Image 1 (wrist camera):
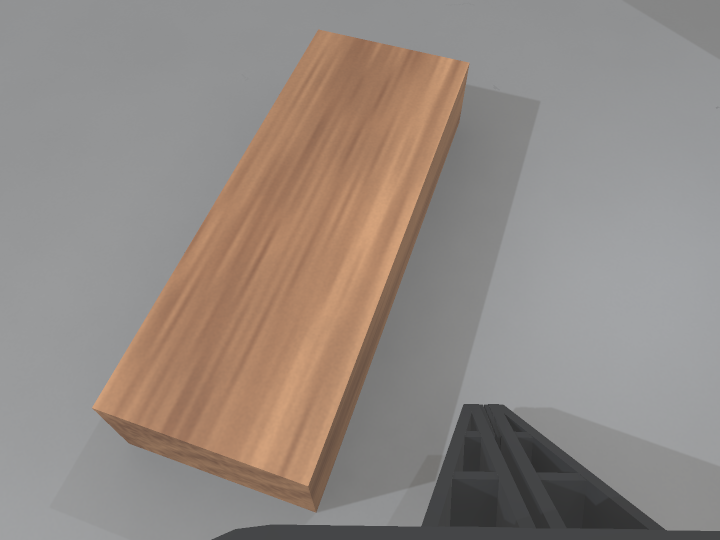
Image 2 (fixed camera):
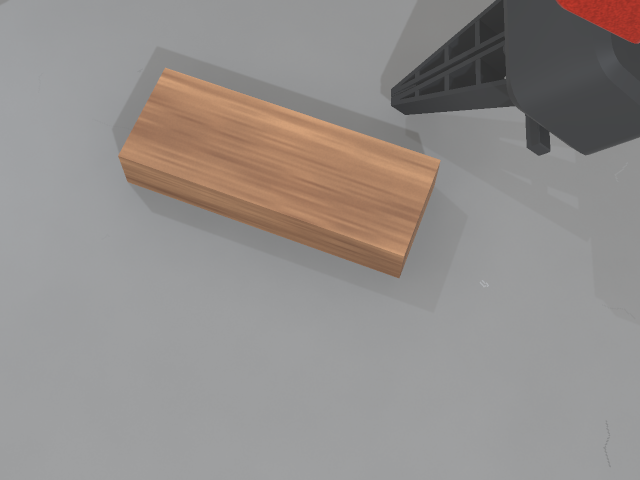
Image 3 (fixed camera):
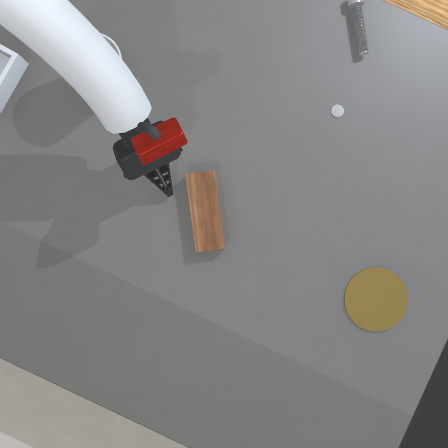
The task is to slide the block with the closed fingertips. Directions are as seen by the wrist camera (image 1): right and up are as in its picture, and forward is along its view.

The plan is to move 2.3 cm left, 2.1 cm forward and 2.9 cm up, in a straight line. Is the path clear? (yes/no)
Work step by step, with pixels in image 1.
Path of the gripper's tip: (482, 425) to (374, 292)
Height above the table: 0.9 cm to 0.7 cm
After 2.9 cm, a finger hits the block at (369, 326).
Answer: no
